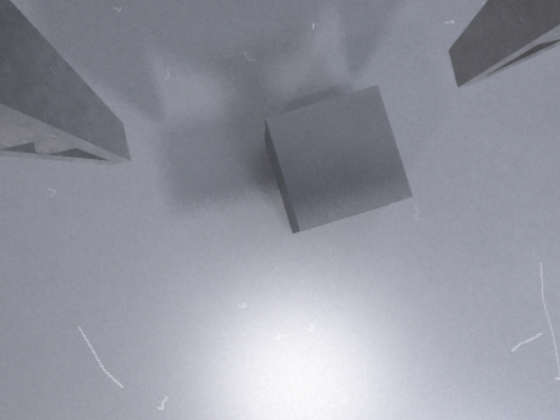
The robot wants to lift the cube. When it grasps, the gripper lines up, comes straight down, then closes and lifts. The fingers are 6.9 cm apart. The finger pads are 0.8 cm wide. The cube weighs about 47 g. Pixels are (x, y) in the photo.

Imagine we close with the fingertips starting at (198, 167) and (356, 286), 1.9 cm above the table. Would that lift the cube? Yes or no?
No
